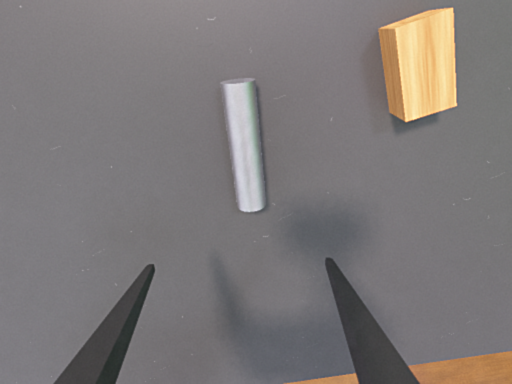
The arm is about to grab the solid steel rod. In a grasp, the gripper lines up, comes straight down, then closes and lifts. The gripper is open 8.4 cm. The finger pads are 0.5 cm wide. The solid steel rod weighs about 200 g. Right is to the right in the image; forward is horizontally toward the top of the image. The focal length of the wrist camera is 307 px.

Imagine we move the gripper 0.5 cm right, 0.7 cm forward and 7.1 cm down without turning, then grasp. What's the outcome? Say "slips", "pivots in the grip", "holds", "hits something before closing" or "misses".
holds

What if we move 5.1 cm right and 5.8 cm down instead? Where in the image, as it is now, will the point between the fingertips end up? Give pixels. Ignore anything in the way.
[319, 204]

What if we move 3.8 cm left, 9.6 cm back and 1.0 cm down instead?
[186, 367]

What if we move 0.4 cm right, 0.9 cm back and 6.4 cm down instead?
[248, 211]

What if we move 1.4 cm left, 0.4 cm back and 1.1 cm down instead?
[214, 255]

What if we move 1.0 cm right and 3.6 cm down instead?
[259, 223]

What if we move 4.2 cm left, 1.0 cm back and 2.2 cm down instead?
[166, 252]

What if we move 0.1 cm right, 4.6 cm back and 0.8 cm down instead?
[244, 317]
